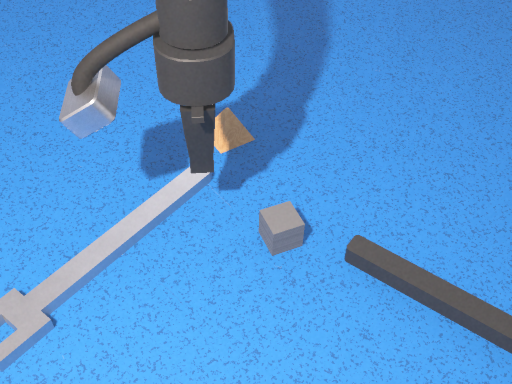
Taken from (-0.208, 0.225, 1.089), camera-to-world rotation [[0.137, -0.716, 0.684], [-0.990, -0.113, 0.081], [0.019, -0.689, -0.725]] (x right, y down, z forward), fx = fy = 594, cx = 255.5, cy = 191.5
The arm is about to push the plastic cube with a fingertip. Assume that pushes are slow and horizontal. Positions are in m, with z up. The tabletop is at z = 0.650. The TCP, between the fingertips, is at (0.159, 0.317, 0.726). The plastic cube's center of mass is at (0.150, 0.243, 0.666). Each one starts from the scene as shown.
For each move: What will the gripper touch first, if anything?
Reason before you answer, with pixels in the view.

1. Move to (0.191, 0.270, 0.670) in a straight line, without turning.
Path of the gripper's tip: (202, 166) to (258, 189)
Height above the table: 0.076 m to 0.020 m
Nothing is in the way.
Answer: Nothing

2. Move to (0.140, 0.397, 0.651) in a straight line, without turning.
Path of the gripper's tip: (202, 166) to (119, 227)
Height above the table: 0.076 m to 0.001 m
After 0.094 m, a finger hits the wrench at (123, 218).
Answer: The wrench

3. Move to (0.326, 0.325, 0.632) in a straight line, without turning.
Path of the gripper's tip: (202, 166) to (227, 125)
Height above the table: 0.076 m to -0.018 m
After 0.120 m, a finger hits the pyramid at (223, 132).
Answer: The pyramid
